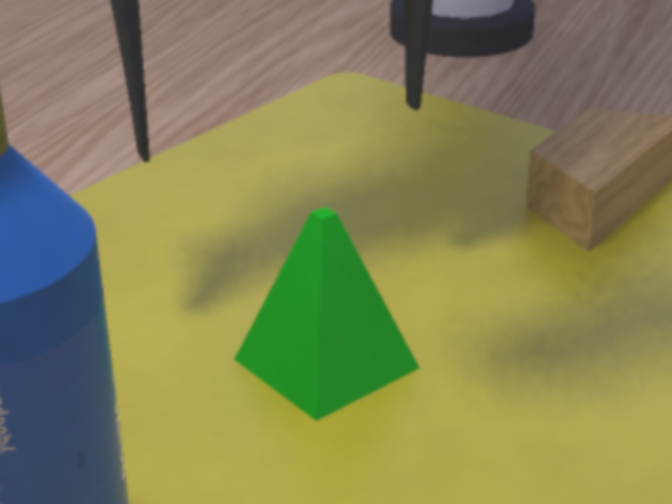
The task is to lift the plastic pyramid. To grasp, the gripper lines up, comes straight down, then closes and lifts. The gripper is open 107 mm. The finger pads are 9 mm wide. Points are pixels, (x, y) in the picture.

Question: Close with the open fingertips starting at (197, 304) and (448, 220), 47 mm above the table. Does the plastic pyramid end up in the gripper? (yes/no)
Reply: yes
